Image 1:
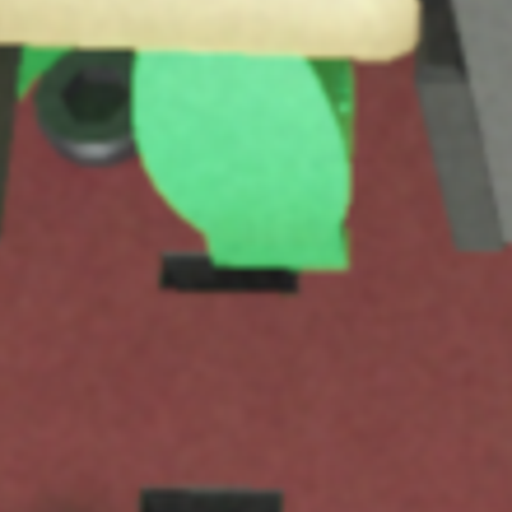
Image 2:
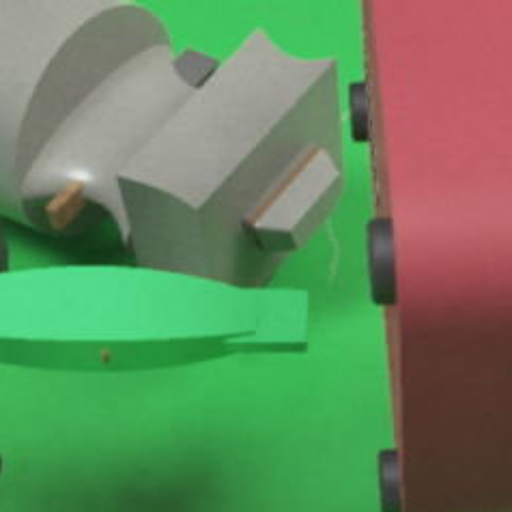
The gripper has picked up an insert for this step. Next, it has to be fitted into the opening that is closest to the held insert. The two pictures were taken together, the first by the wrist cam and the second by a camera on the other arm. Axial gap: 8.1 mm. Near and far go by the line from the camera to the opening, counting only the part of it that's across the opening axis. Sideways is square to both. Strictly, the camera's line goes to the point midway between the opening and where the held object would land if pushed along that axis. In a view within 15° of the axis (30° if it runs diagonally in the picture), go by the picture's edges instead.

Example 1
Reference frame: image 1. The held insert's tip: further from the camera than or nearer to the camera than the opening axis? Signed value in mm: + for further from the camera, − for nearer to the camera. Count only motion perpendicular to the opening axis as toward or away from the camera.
-3.4
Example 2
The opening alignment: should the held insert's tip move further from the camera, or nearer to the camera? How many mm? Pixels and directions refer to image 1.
further, 3.4 mm
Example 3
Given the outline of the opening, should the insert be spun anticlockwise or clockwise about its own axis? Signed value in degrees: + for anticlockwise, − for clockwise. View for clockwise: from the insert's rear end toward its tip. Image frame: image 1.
0
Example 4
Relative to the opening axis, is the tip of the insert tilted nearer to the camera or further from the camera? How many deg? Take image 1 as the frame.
further, 4 degrees
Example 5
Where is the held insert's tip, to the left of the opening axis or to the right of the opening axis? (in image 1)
right
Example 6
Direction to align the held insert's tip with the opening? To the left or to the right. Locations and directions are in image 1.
left
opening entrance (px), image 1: [230, 273]
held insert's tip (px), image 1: [282, 253]
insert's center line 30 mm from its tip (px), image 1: [229, 35]
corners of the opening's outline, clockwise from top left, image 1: [163, 254], [299, 257], [297, 292], [160, 289]
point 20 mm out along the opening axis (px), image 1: [177, 120]
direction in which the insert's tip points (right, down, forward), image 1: [-0.08, 0.32, 0.95]
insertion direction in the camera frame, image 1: [-0.04, 0.38, 0.93]
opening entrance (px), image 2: [392, 360]
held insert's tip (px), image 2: [307, 321]
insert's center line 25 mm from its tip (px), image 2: [50, 319]
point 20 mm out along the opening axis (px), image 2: [189, 374]
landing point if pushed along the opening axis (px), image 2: [389, 315]
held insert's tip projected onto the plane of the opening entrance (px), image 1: [299, 310]
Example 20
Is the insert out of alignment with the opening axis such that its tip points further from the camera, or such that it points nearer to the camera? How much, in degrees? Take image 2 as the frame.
further, 1 degree
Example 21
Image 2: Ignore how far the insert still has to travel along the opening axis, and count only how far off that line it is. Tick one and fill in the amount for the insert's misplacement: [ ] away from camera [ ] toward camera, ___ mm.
Away from camera, 1.0 mm
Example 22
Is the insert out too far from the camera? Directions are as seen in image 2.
Yes
